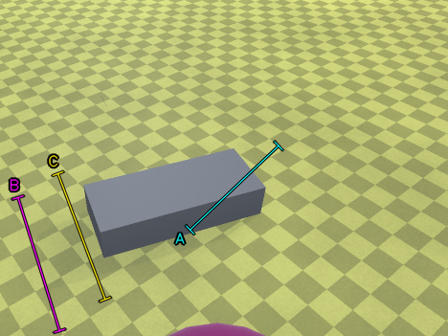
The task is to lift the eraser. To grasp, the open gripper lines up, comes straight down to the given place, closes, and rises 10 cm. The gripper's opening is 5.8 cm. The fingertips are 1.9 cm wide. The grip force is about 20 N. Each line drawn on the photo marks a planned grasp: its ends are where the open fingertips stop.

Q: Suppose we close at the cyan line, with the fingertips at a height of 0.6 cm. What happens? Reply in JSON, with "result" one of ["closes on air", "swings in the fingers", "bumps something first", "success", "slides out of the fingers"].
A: {"result": "bumps something first"}
